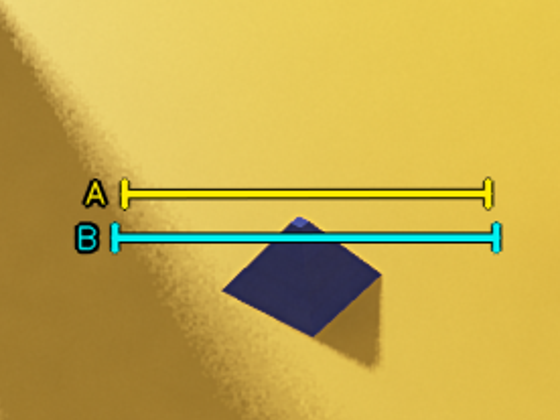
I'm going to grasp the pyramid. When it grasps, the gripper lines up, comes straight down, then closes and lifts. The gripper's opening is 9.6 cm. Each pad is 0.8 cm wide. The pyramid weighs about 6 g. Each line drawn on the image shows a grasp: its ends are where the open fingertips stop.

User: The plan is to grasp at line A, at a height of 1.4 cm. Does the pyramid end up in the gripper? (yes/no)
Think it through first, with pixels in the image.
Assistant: Open fingertips: (124, 194) and (488, 193)
Way in: clear.
Between the pads: nothing. They close 0.8 cm to the side of it.
Answer: no
